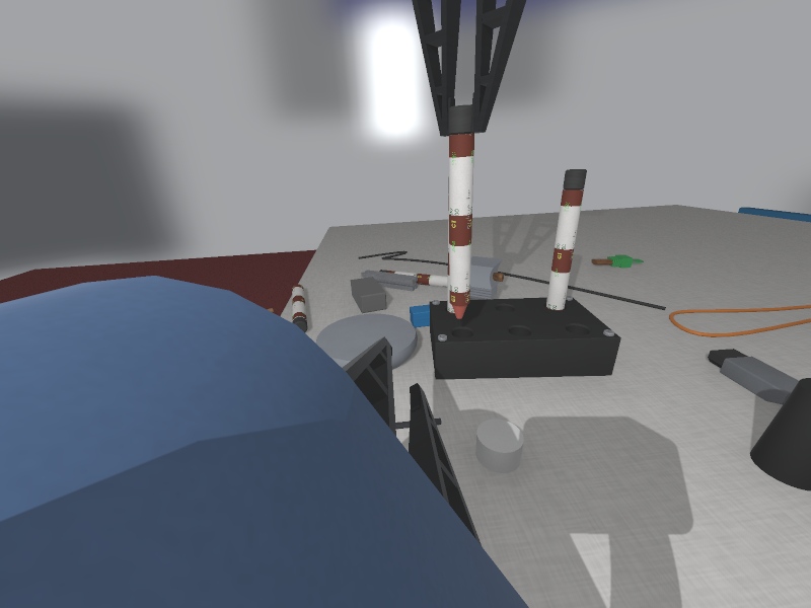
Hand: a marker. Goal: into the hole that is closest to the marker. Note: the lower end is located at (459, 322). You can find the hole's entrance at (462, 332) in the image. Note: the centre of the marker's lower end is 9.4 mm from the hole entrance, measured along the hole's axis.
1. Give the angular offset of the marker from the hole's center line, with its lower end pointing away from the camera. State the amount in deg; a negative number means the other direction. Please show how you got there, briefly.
If it were straight, the marker would be seen about 64° from end-on
It's seen about 60° from end-on
Its top leans 64 - 60 = 4° toward the camera, so its lower end points away from the camera
Answer: +4

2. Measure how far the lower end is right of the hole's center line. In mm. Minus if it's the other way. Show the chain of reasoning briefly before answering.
Lower end at (459, 322), hole at (462, 332)
Gap along the axis ≈ 9.4 mm
Pushed straight in, it lands at (459, 334)
Its miss has a component of 3.6 px left
Scale that way ≈ 1.39 px/mm
Offset = 3.6 / 1.39 = 2.6 mm
Answer: -2.6

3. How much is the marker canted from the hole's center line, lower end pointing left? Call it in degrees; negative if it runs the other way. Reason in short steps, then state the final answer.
Lower end at (459, 322)
50 mm back along its center line: (460, 255)
If it were straight, that would be at (461, 254)
The difference has a component of 1.0 px left
At about 1.56 px/mm, that's 1.0 / 1.56 = 0.6 mm
Its top leans asin(0.6 / 50) = 1° that way, so its lower end points right
Answer: -1

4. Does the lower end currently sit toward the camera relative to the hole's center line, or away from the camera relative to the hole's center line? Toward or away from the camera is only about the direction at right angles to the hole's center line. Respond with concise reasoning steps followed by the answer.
Lower end at (459, 322), hole at (462, 332)
Gap along the axis ≈ 9.4 mm
Pushed straight in, it lands at (459, 334)
Its miss has a component of 2.1 px toward the camera
Scale that way ≈ 0.64 px/mm
Offset = 2.1 / 0.64 = 3.3 mm
Answer: toward
